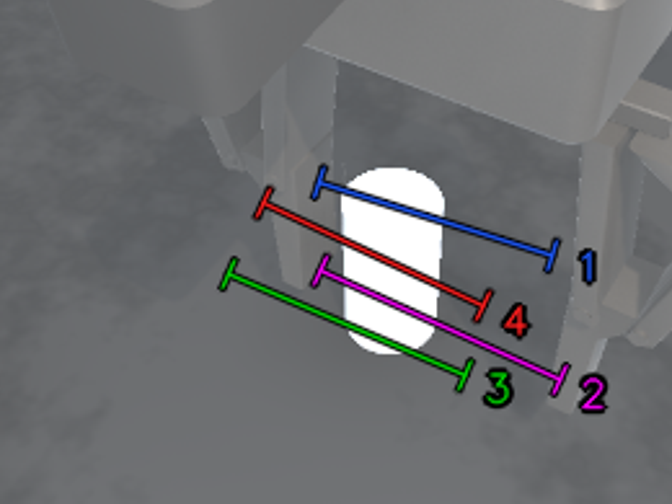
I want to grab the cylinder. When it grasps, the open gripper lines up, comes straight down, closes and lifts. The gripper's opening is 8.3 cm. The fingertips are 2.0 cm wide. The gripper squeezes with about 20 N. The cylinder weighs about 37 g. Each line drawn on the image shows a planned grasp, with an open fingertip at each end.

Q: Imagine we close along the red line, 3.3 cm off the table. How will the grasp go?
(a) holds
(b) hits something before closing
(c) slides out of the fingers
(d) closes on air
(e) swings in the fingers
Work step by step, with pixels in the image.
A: Open fingertips: [263, 202] and [483, 306]
Way in: clear.
The fingers overlap it by 2.2 cm from their tips.
Width at the pads: 3.1 cm
Once gripped, the pads press on it head-on.
Weight: about 37 g
Center of mass: [391, 264], 0.5 cm horizontally from the middle of where it's gripped
The pads can hold that.
Answer: a
